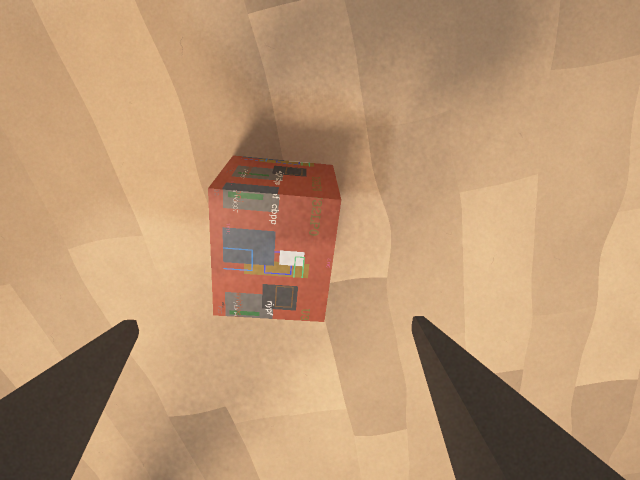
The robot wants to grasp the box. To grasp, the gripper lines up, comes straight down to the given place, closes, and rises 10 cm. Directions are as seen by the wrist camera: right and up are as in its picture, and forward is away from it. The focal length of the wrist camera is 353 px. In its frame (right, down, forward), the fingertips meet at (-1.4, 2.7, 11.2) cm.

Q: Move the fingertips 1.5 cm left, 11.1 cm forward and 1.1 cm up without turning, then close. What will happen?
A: It's held firmly, and lifts cleanly.
